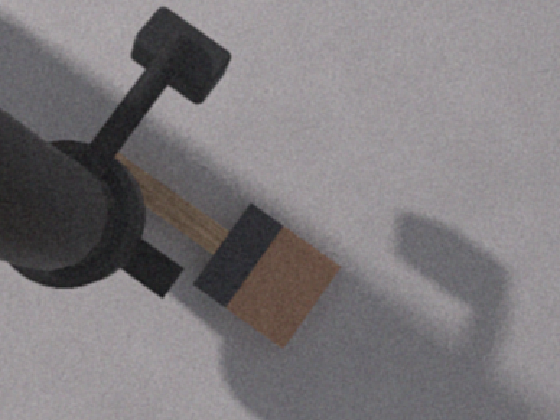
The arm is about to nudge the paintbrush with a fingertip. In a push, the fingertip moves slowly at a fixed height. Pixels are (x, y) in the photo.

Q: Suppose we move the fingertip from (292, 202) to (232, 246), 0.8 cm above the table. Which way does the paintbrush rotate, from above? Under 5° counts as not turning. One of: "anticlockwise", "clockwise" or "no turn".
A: no turn
